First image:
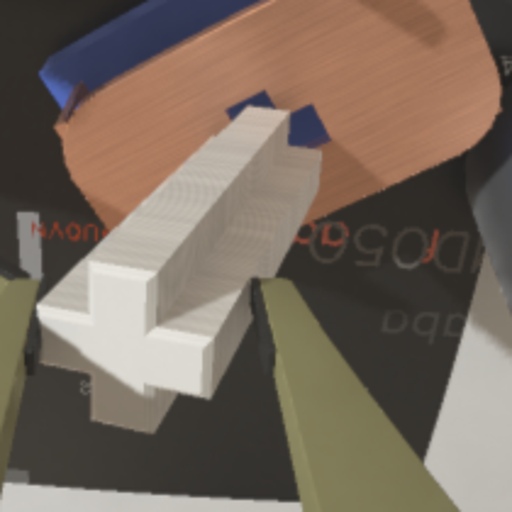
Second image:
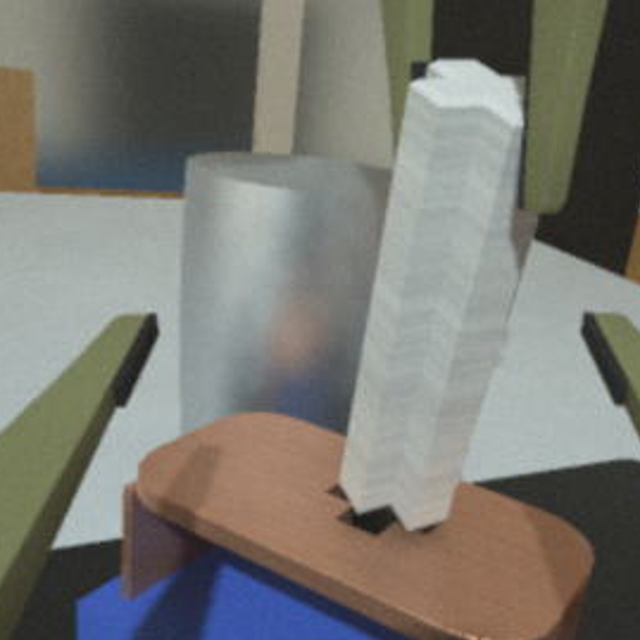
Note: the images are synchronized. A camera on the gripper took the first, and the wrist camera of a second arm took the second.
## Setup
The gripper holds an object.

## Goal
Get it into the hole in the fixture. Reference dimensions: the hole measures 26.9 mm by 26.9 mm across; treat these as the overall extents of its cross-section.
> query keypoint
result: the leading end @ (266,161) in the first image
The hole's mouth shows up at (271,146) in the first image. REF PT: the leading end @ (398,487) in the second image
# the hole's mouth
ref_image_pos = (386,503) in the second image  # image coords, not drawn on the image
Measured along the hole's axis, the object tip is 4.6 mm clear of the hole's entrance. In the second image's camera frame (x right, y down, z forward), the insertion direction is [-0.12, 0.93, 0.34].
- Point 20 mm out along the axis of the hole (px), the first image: (276,182)
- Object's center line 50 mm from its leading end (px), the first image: (207,239)
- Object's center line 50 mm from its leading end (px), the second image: (441,307)
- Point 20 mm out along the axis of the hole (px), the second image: (397,425)
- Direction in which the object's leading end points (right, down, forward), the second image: [-0.14, 0.79, 0.59]
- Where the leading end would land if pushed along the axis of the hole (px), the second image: (395,505)
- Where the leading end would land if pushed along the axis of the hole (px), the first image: (265,153)
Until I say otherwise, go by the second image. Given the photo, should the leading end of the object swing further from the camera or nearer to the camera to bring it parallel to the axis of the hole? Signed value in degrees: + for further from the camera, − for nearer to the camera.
-17
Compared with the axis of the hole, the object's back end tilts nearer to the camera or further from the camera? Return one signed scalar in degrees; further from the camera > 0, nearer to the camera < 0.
-17
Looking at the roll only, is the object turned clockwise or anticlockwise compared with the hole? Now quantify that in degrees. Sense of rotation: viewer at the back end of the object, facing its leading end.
Clockwise, 31°
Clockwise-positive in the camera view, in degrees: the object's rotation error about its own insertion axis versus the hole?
31°
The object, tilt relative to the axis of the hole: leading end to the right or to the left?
Left
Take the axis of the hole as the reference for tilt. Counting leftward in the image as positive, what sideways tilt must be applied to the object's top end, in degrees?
3°
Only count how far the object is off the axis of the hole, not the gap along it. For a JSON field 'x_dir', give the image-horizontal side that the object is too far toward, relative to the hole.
right
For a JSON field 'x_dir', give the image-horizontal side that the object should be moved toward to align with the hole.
left
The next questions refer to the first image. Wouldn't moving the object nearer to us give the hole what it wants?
Yes
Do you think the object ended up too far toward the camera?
No
